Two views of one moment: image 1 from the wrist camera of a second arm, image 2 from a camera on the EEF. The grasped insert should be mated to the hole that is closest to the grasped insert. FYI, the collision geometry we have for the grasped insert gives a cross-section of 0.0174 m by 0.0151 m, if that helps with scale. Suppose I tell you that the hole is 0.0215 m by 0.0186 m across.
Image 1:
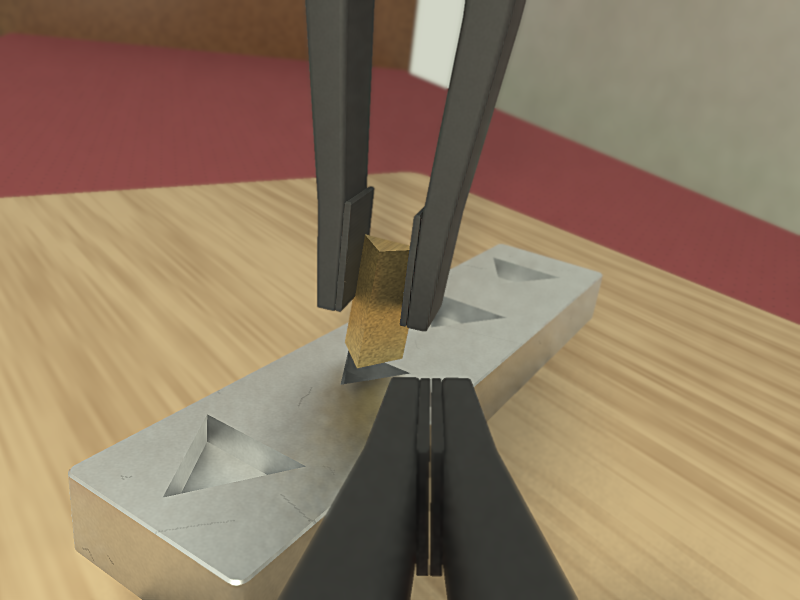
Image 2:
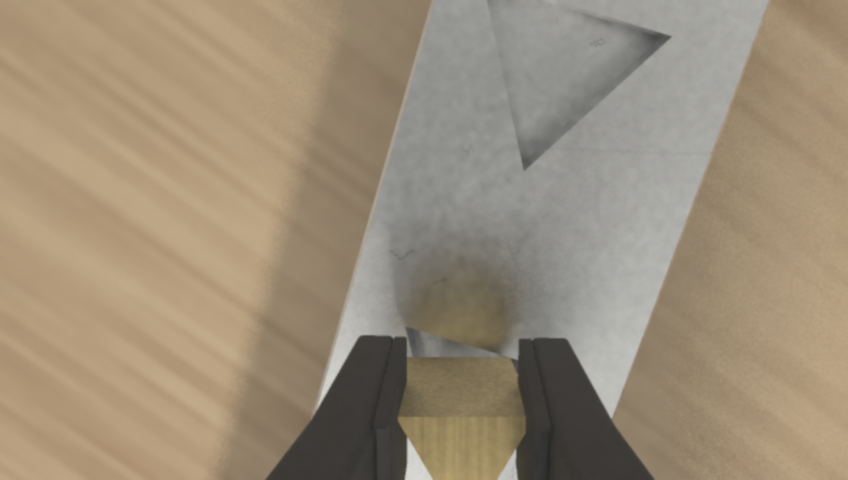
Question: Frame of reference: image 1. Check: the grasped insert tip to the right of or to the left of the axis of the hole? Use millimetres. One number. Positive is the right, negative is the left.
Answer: 0.0
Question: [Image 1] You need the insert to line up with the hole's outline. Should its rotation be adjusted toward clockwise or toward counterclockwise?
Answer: It should be adjusted toward clockwise.
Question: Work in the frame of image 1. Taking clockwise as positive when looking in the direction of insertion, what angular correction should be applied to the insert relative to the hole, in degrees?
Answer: 17°
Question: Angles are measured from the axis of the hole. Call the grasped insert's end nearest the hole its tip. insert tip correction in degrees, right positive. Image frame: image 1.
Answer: 4
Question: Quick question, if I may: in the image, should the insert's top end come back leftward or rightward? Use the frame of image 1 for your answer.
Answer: It should come back 4° leftward.
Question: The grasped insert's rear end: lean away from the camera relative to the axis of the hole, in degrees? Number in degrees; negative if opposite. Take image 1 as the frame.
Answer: 6
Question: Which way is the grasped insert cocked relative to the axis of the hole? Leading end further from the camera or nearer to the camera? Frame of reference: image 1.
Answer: nearer
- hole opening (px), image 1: [366, 368]
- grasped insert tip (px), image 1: [368, 356]
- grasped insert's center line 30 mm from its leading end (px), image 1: [388, 252]
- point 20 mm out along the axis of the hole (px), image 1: [374, 302]
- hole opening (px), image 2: [456, 378]
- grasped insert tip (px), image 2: [455, 387]
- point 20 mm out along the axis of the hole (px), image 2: [454, 430]
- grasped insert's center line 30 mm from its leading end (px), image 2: [464, 450]
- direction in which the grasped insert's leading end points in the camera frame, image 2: [0.00, -0.10, 1.00]
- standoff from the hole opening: 3.8 mm
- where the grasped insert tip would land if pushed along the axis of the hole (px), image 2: [456, 378]
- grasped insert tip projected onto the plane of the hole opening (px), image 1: [366, 368]
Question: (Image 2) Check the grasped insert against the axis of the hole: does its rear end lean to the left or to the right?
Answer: right
